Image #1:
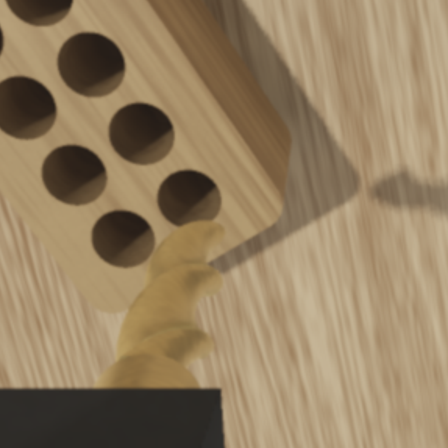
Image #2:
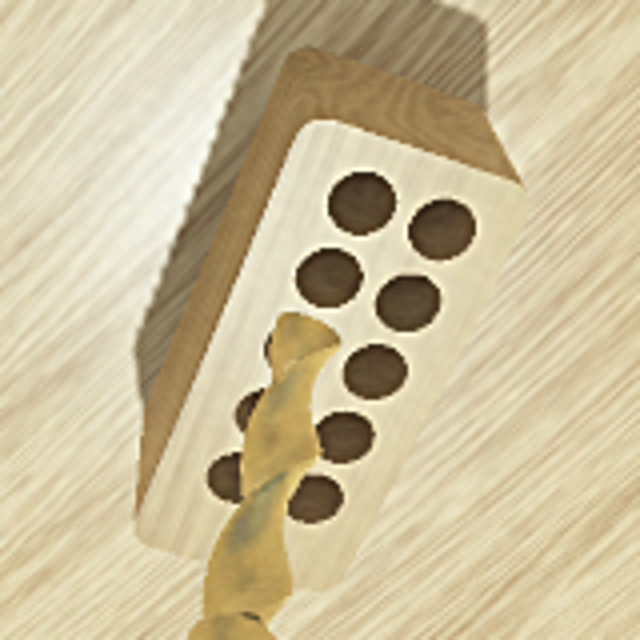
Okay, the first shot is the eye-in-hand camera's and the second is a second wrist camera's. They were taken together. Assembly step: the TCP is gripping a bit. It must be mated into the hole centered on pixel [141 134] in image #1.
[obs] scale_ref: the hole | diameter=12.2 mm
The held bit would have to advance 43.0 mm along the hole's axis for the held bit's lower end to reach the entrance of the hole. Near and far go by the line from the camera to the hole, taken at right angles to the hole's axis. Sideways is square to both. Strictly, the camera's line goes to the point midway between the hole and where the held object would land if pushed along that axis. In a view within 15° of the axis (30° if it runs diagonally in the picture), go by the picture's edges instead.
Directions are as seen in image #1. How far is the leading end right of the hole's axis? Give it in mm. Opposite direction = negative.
+15.1

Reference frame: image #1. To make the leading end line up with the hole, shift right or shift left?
Left

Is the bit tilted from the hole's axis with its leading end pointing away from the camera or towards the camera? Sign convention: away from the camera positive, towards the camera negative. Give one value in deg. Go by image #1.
+10.9

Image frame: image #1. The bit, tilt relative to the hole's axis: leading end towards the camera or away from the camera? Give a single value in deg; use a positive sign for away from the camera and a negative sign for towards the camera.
+10.9

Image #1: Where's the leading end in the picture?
(194, 243)

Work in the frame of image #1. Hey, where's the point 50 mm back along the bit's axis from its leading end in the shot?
(161, 358)

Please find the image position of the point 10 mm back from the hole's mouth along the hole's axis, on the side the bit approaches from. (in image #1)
(131, 151)

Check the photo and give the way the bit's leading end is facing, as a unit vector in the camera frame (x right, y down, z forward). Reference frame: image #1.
[-0.11, -0.18, 0.98]

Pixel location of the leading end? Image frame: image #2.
(309, 330)

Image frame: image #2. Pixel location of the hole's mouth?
(329, 278)

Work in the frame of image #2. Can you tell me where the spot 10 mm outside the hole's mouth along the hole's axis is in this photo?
(333, 305)

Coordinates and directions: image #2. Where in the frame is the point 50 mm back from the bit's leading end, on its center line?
(253, 565)

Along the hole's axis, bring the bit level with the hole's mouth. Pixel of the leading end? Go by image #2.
(293, 206)

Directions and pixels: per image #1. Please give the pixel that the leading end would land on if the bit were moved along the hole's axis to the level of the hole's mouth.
(224, 152)

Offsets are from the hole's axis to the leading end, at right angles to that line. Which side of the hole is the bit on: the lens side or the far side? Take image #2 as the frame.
the lens side

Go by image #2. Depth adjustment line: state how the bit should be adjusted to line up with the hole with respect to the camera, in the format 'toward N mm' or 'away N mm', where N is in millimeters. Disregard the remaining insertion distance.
away 14.9 mm

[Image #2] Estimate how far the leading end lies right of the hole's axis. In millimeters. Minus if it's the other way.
-4.2

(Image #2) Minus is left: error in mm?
-4.2 mm
